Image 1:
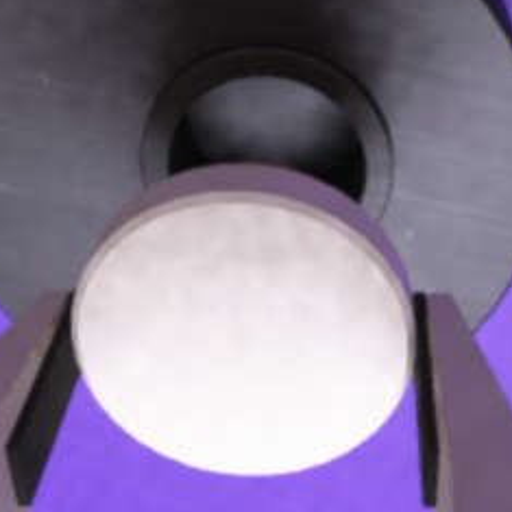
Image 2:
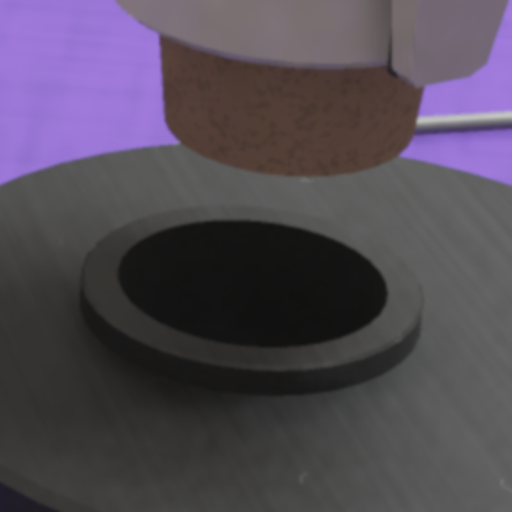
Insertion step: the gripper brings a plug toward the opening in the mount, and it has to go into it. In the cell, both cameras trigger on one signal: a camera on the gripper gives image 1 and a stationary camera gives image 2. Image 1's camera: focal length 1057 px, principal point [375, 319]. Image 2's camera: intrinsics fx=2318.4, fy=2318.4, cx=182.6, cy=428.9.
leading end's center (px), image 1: [259, 251]
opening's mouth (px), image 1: [267, 171]
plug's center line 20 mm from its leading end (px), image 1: [247, 330]
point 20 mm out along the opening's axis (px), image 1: [258, 236]
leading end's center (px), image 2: [288, 120]
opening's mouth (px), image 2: [252, 280]
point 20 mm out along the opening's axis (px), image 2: [268, 120]
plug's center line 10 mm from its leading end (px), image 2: [295, 36]
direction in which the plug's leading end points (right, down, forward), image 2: [-0.05, 0.84, 0.54]
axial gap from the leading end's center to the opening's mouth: 19.5 mm
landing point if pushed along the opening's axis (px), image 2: [273, 276]
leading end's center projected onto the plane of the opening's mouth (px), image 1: [268, 187]
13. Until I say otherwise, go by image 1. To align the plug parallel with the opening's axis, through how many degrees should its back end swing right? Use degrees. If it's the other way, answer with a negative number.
1
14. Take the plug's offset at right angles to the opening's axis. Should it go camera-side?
Yes.
